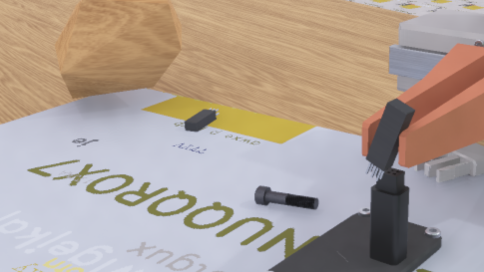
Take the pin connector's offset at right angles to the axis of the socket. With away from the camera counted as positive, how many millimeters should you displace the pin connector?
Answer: 9 mm
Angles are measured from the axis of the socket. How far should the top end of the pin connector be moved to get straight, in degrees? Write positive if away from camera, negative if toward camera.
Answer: +10.9°
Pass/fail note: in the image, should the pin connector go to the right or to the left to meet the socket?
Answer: To the right
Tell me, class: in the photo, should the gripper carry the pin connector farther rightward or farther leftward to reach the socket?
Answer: It should carry it farther rightward.
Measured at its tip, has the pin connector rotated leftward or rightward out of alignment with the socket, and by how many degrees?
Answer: Leftward, 17.2°
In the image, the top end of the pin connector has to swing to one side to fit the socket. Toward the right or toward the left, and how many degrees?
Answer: Toward the left, 17.2°
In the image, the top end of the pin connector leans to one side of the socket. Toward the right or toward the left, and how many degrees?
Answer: Toward the right, 17.2°
